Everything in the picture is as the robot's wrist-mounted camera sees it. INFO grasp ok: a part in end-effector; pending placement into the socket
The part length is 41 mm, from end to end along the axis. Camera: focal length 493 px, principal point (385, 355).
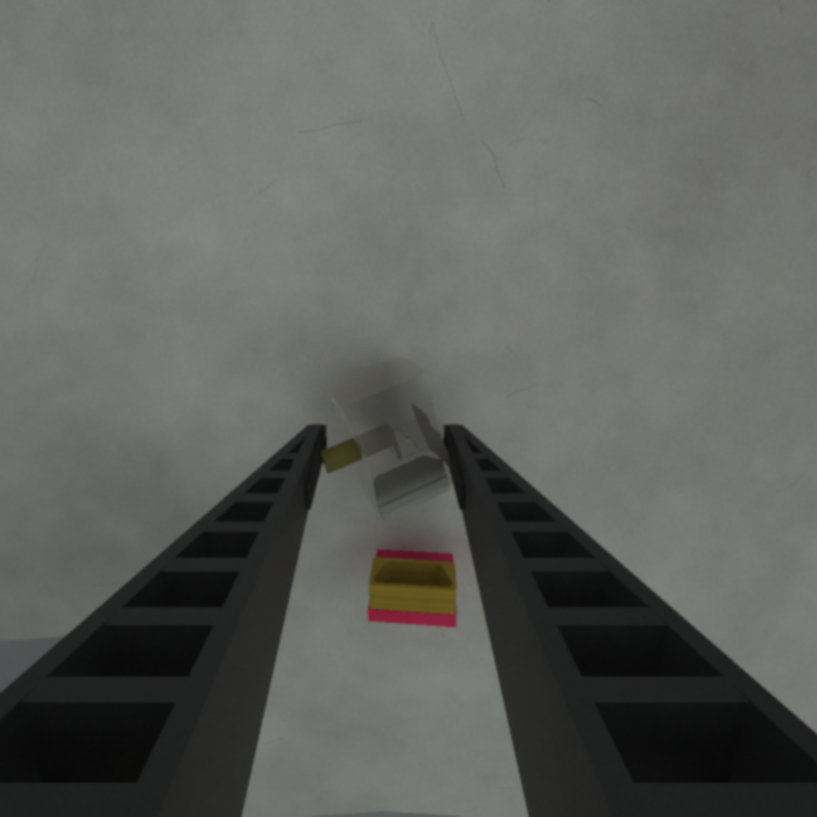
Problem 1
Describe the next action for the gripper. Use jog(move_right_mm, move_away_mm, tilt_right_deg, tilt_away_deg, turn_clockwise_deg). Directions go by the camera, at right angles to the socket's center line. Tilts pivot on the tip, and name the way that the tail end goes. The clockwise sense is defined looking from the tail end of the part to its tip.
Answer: jog(0.4, -1.9, 17, 0, 23)
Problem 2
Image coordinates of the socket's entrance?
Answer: (413, 573)
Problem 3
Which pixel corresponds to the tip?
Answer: (413, 499)
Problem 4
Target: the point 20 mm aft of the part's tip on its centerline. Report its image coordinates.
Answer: (394, 442)
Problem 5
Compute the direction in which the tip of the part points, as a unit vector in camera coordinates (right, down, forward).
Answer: [0.29, 0.92, 0.25]
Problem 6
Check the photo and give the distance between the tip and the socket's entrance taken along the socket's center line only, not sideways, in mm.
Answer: 26.2
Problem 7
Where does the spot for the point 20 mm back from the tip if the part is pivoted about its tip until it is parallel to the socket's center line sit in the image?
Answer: (414, 441)
